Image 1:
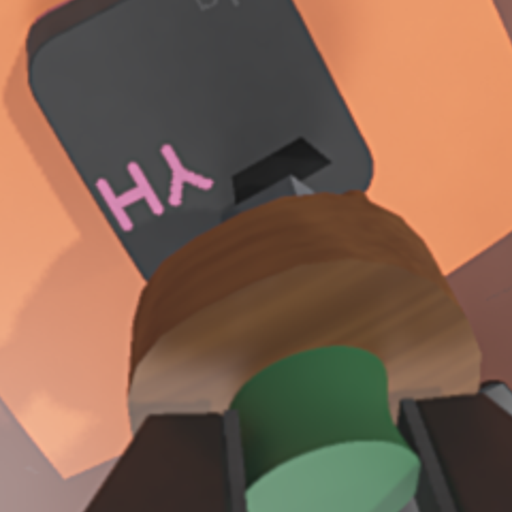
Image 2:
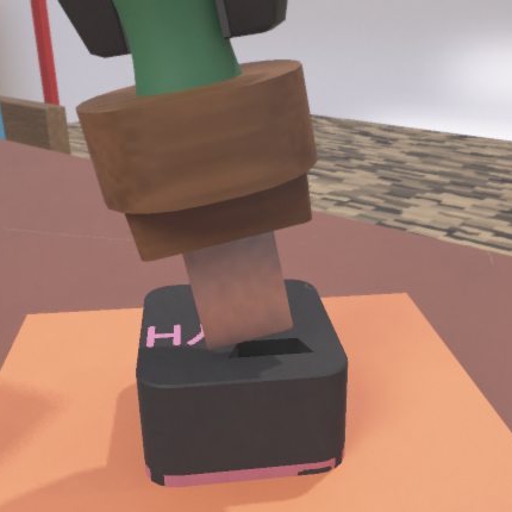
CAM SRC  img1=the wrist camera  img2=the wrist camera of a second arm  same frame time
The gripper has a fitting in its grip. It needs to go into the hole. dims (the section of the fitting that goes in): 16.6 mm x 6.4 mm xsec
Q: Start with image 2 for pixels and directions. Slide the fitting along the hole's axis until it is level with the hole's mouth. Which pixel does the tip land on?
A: [249, 354]
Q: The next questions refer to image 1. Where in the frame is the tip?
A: [266, 209]
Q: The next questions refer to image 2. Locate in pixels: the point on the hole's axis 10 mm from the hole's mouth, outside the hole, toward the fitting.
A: [268, 301]
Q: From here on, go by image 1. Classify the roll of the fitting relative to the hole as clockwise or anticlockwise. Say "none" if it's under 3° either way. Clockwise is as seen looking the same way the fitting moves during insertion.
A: Anticlockwise
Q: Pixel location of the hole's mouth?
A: [276, 173]
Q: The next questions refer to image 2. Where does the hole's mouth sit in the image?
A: [269, 347]
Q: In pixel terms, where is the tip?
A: [248, 332]
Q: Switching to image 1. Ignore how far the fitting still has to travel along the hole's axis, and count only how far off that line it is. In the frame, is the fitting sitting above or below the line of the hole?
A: Below
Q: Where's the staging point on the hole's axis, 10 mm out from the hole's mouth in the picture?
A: [294, 195]
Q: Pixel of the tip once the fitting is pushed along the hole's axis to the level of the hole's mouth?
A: [258, 198]
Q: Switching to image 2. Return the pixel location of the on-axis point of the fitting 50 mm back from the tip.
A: [185, 63]
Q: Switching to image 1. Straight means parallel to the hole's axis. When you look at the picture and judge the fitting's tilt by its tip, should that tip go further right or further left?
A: The tip should go further left.
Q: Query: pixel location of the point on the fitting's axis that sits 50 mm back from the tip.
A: [311, 419]
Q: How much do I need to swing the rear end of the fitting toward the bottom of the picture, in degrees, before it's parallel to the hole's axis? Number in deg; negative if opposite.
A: -5.0
